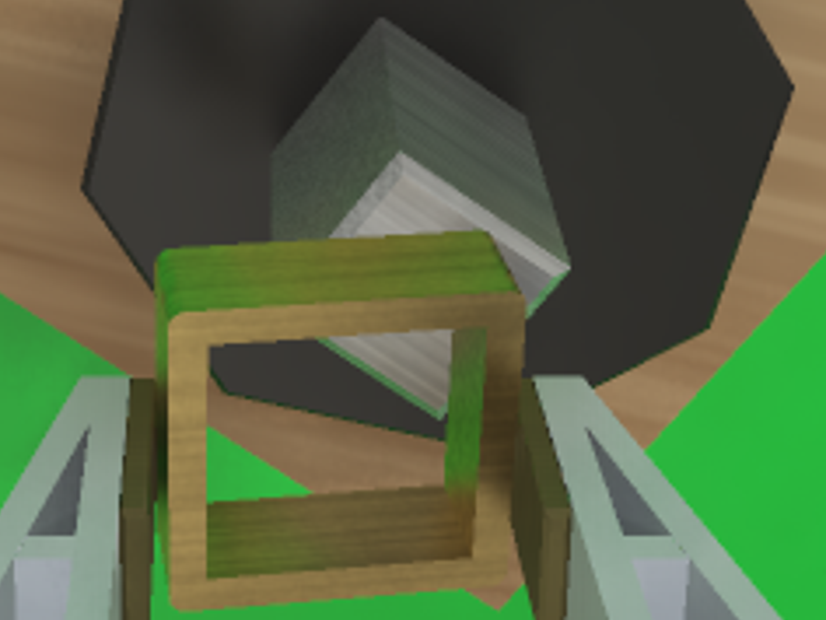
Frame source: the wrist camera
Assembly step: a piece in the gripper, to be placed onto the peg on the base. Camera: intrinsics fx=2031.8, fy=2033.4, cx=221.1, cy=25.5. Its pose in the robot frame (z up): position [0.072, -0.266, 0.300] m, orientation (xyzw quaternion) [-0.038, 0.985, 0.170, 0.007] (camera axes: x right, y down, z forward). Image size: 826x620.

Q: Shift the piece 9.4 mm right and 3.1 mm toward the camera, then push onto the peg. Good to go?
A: Not yet. Swing the piece's back end 9 deg left and 4 deg toward the camera, pivoting on its leading end. Roll it 35 deg clockwise, as seen from its back end. Then make that move, and slide it straight on.

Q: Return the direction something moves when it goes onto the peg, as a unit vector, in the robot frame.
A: [0.00, 0.00, -1.00]

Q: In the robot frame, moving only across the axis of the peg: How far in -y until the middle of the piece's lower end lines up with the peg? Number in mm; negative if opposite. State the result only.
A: 4.7

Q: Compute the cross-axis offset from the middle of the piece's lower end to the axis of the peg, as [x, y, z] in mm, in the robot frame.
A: [-8.7, -4.7, 0.0]

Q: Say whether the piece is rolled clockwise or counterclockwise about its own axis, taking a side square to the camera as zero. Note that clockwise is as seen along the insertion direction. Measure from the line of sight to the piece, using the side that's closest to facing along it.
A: Clockwise
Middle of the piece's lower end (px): (321, 384)
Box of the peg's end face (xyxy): [289, 174, 553, 410]
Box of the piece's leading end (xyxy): [154, 227, 494, 535]
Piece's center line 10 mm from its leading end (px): (343, 451)
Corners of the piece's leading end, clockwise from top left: (154, 247), (494, 227), (475, 510), (156, 535)
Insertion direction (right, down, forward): [0.03, -0.33, 0.94]
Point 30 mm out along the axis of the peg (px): (446, 477)
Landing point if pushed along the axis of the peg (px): (319, 334)
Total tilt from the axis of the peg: 10 deg
